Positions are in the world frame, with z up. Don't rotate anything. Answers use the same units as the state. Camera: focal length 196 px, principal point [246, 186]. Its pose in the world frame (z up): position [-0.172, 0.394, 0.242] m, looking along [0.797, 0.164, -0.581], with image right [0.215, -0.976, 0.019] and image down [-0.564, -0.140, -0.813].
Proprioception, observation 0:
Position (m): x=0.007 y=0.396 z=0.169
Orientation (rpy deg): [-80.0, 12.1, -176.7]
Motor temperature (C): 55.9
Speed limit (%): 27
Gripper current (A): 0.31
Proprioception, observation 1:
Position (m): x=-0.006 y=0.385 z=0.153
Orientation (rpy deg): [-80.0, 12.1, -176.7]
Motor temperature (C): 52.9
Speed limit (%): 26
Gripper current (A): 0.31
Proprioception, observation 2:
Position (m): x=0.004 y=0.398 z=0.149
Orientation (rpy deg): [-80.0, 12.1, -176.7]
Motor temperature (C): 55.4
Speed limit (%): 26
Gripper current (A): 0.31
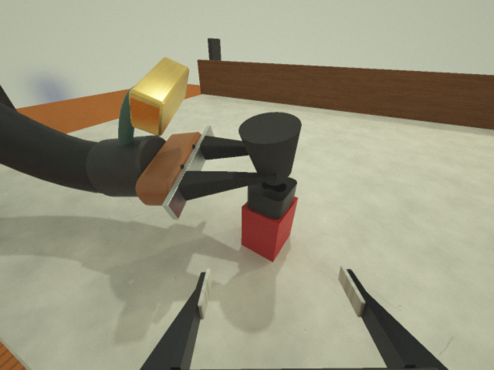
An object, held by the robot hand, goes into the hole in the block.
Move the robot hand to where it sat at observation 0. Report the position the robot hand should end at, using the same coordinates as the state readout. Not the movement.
x=0.007 y=0.396 z=0.169

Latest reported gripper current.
0.31 A
